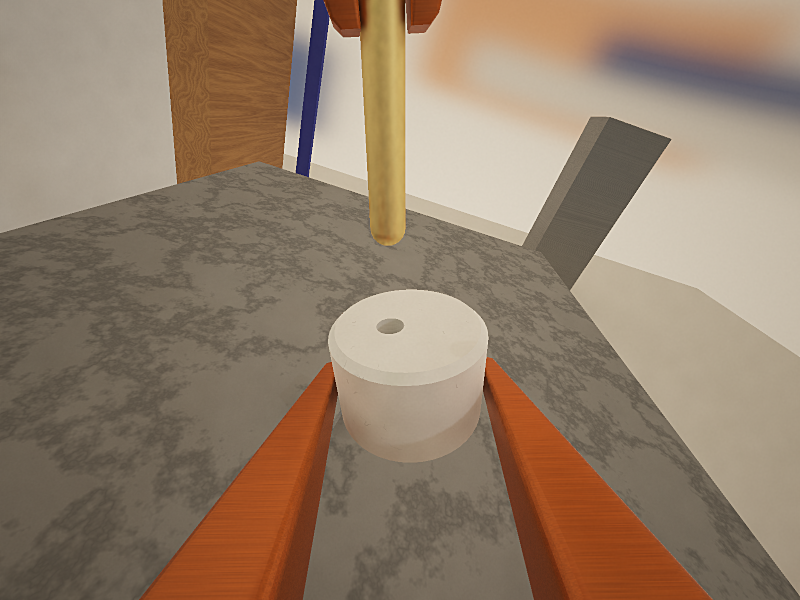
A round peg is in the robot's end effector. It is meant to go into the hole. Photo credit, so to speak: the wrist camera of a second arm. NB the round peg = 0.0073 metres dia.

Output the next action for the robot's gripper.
Swing the round peg's rear end 2.4° left, pivoting on its tip. Shift the round peg 1 mm left and 10 mm away from the camera. Then guide it straight in.
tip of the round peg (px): x=388, y=244
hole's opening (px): x=390, y=325
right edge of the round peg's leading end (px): x=396, y=244
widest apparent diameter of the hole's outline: 28 px
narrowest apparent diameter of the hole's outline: 16 px
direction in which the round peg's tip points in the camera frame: [0.01, 0.87, 0.49]
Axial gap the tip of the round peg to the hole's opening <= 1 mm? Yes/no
no
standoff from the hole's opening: 28 mm
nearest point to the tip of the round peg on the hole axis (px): x=382, y=230
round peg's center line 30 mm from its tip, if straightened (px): x=376, y=72
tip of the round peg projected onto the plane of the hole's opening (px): x=395, y=348
